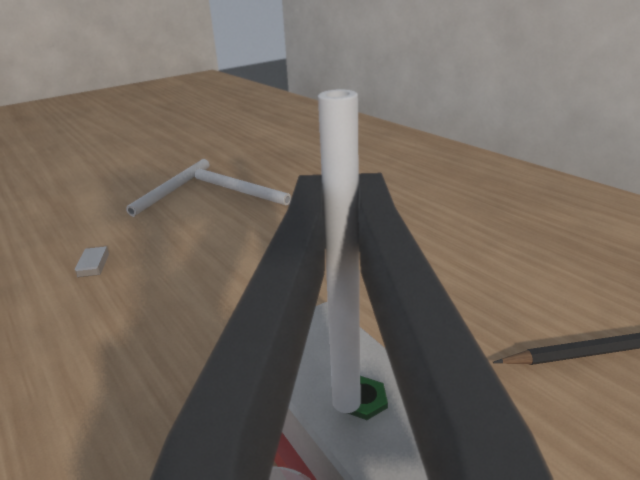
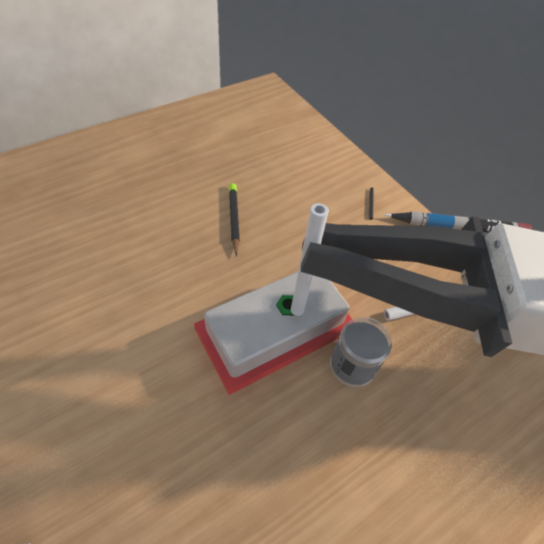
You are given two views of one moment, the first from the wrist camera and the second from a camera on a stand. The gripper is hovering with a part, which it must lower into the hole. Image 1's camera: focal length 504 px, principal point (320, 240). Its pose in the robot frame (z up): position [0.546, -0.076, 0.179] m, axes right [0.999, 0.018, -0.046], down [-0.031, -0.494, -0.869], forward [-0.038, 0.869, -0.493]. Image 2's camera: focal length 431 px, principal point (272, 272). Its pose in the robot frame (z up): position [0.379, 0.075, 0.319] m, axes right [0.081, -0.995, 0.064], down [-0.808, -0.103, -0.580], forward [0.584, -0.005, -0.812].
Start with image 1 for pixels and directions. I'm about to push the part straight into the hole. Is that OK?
No. Shift the part 6 mm right and 7 mm farther from the camera. Then push it straight in.
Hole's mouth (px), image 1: (363, 393)
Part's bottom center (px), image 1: (346, 402)
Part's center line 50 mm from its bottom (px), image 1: (343, 286)
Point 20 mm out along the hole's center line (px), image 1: (363, 352)
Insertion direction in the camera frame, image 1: [0.05, 0.87, 0.49]
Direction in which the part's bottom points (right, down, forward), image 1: [0.05, 0.87, 0.49]
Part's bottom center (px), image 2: (297, 310)
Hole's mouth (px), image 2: (288, 303)
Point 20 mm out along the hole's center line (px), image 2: (291, 289)
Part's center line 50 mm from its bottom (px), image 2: (305, 271)
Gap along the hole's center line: 3 mm
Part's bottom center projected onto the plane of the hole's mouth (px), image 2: (297, 312)
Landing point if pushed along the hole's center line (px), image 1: (346, 407)

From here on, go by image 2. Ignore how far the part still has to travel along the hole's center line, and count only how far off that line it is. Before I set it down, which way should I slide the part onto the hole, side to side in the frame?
Left

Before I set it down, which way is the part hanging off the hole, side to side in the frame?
Right
